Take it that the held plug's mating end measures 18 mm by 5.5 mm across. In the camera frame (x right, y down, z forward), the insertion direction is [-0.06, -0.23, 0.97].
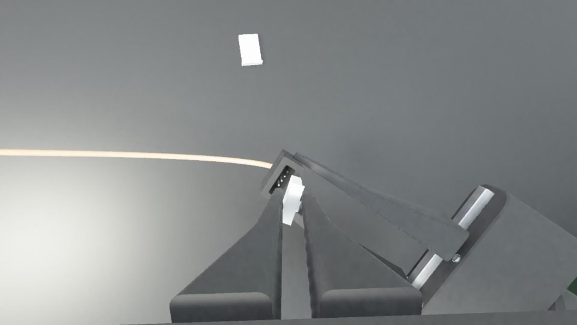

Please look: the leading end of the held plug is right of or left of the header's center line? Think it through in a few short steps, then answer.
Tip at (291, 191), header at (281, 181)
Gap along the axis ≈ 2.6 mm
Pushed straight in, it lands at (290, 190)
Its miss has a component of 7.3 px right
Scale that way ≈ 1.8 px/mm
Offset = 7.3 / 1.8 = 4.1 mm
Answer: Right

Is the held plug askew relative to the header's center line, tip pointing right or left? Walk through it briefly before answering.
Tip at (291, 191)
20 mm back along its center line: (291, 200)
If it were straight, that would be at (293, 203)
The difference has a component of 1.7 px left
At about 2.03 px/mm, that's 1.7 / 2.03 = 0.8 mm
Its rear end leans asin(0.8 / 20) = 2° that way, so its tip points right
Answer: Right

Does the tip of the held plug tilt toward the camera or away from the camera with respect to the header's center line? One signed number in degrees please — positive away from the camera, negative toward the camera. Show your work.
If it were straight, the held plug would be seen about 18° from end-on
It's seen about 12° from end-on
Its rear end leans 18 - 12 = 6° toward the camera, so its tip points away from the camera
Answer: 6

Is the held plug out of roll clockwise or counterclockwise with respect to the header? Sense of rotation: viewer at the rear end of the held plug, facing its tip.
Counterclockwise

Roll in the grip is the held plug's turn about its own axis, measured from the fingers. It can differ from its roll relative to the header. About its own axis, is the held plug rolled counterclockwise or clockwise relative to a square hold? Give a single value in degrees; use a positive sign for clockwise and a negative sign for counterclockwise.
21

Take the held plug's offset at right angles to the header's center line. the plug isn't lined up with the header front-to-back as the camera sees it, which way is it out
back, away from the camera

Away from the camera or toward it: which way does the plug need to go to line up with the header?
toward
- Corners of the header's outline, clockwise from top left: (286, 164), (295, 170), (277, 198), (268, 192)
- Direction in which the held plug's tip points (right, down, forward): [0.00, -0.14, 0.99]
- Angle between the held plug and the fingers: 9°
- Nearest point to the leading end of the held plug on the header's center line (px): (282, 182)
